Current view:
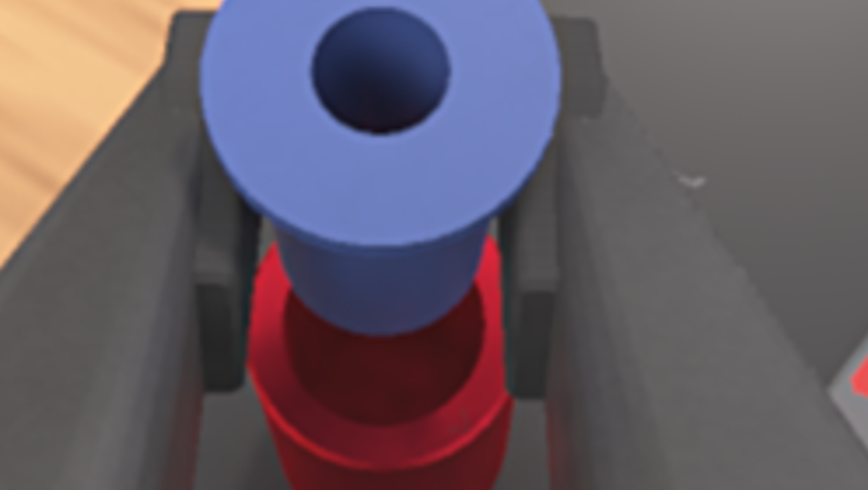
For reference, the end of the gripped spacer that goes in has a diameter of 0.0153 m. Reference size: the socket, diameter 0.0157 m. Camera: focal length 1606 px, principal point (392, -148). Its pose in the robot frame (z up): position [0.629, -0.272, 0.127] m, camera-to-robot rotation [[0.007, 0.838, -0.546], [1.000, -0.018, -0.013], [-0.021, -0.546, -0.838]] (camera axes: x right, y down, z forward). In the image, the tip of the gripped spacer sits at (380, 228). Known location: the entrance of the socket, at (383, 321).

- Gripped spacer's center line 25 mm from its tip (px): (380, 90)
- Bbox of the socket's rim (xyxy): [282, 223, 485, 425]
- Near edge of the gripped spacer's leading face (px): (389, 334)
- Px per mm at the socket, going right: 13.1
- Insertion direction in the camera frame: [0.02, 0.55, 0.84]
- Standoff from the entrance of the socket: 10 mm
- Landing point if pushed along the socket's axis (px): (384, 274)
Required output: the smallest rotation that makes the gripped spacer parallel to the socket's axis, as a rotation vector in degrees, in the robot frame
[1, -2, 0]
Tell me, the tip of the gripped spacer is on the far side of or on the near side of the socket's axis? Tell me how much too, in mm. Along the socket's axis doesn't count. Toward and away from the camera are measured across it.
Far side, 4 mm
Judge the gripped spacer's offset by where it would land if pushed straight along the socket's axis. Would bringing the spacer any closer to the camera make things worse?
No
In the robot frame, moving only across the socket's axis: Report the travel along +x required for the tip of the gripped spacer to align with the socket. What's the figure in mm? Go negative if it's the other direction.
4
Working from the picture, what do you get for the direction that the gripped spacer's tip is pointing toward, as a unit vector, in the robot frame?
[-0.03, -0.03, -1.00]
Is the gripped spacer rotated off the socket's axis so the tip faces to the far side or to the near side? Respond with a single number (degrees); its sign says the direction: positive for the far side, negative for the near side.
2
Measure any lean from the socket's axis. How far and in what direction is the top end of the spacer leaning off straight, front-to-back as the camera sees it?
2° toward the camera
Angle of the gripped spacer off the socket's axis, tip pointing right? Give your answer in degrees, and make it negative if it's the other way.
-1
